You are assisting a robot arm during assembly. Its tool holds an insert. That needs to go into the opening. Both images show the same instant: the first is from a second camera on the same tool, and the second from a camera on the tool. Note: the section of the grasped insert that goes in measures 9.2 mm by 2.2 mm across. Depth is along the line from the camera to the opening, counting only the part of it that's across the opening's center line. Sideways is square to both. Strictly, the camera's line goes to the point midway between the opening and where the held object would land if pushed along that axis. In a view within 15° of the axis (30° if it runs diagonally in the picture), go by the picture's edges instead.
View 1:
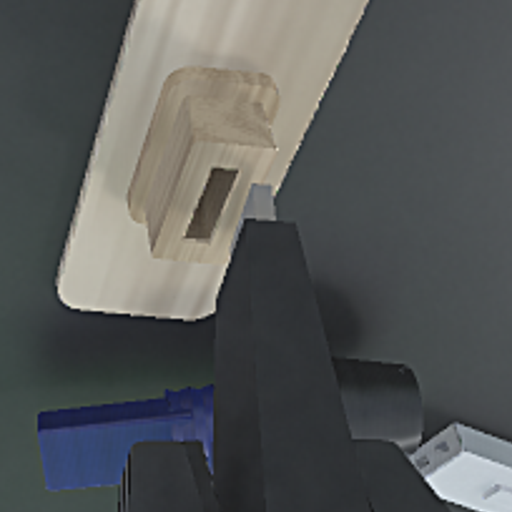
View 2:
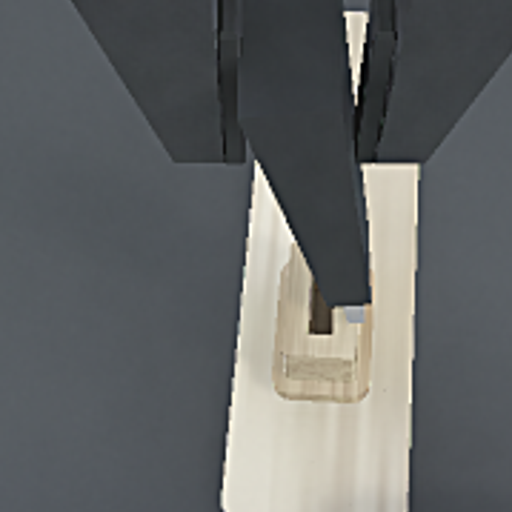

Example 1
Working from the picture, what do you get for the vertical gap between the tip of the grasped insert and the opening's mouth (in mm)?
1.6 mm
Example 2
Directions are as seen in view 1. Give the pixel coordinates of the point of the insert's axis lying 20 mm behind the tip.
x=260, y=326
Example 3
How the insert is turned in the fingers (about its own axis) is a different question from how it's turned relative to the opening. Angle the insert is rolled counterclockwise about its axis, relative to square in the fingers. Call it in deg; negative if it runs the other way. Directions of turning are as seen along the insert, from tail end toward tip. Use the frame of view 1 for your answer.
0
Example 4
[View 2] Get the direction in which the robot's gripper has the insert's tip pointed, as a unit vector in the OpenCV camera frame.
[0.16, 0.39, 0.90]
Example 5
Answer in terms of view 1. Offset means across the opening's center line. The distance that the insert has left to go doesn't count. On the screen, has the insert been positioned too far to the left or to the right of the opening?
It has been positioned too far to the right.
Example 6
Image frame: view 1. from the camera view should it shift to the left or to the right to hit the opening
to the left
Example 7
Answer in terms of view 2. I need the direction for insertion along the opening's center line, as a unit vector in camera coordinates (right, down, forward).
[0.05, 0.40, 0.92]
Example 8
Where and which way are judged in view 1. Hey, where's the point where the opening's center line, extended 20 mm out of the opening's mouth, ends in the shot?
x=236, y=317
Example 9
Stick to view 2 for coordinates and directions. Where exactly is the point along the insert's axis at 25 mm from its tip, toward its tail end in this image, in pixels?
x=333, y=203
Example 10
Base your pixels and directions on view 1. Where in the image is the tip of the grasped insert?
x=249, y=215
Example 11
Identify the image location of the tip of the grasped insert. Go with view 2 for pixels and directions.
x=355, y=292
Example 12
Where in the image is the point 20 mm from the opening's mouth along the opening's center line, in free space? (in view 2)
x=319, y=231
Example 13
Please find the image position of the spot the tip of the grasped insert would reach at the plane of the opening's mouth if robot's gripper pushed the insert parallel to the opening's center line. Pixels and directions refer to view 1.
x=247, y=207
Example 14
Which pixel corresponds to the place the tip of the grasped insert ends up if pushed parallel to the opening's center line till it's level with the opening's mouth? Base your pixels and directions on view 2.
x=355, y=297
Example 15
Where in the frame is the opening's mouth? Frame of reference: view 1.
x=211, y=206
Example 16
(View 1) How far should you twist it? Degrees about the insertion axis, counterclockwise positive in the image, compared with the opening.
-5
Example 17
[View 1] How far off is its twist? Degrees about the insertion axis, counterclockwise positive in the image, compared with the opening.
+5
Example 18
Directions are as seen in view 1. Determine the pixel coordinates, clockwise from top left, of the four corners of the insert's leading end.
x=252, y=183, x=270, y=184, x=247, y=246, x=230, y=244
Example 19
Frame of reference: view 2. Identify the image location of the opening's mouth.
x=322, y=298
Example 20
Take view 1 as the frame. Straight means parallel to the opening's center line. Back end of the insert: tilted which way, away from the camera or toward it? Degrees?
Toward the camera, 3°
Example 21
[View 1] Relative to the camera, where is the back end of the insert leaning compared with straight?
Toward the camera
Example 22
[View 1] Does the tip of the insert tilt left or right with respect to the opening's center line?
right
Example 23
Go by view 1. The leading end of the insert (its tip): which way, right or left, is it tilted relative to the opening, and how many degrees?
Right, 5°
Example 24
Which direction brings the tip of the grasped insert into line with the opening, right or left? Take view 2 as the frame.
left
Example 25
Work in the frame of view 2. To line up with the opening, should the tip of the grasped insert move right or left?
left
